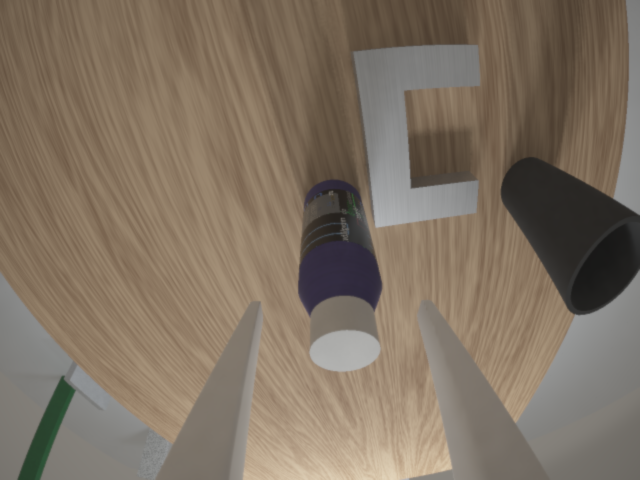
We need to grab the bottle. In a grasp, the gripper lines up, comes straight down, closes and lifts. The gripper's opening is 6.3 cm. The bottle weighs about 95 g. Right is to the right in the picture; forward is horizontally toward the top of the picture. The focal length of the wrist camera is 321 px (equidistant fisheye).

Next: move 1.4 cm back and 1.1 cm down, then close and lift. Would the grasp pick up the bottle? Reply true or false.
true

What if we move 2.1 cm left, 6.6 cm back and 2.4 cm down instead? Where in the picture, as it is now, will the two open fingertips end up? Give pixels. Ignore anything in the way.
(246, 354) and (352, 356)

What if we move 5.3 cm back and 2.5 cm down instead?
(278, 342) and (390, 341)

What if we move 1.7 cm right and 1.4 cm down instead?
(306, 286) and (447, 284)

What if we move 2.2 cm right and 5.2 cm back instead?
(317, 379) and (436, 373)
